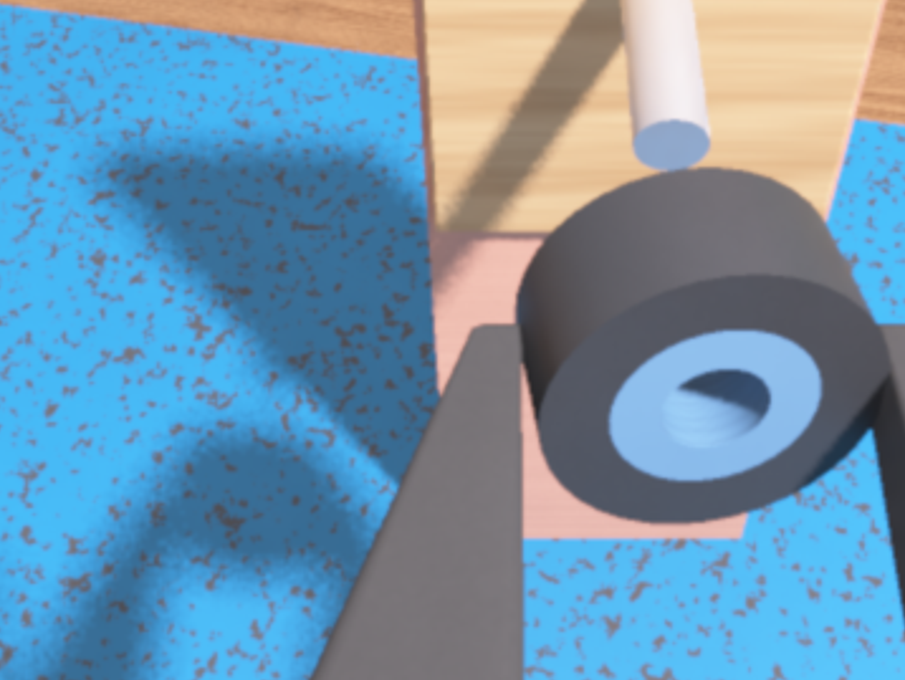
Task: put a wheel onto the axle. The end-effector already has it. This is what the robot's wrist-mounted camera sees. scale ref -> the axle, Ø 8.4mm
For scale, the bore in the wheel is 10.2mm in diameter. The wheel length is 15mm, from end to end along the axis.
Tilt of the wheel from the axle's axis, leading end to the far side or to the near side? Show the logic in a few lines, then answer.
If it were straight, the wheel would be seen about 55° from end-on
It's seen about 46° from end-on
Its tail end leans 55 - 46 = 9° to the near side, so its leading end points to the far side
Answer: far side

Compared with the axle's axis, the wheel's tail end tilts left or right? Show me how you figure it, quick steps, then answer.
Leading end at [675, 291]
10 mm back along its center line: [700, 365]
If it were straight, that would be at [683, 379]
The difference has a component of 18.3 px right
At about 10.85 px/mm, that's 18.3 / 10.85 = 1.7 mm
Its tail end leans asin(1.7 / 10) = 10° that way, so its leading end points left
Answer: right

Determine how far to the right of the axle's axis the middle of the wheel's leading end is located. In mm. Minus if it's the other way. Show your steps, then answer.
Leading end at [675, 291], axle at [671, 145]
Gap along the axis ≈ 19.6 mm
Pushed straight on, it lands at [660, 142]
Its miss has a component of 11.2 px left
Scale that way ≈ 9.32 px/mm
Offset = 11.2 / 9.32 = 1.2 mm
Answer: -1.2

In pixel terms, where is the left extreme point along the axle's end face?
[632, 149]

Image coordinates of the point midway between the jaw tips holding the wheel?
[694, 342]

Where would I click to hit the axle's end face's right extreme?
[710, 141]

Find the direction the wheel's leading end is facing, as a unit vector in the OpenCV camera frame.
[-0.14, -0.58, 0.80]
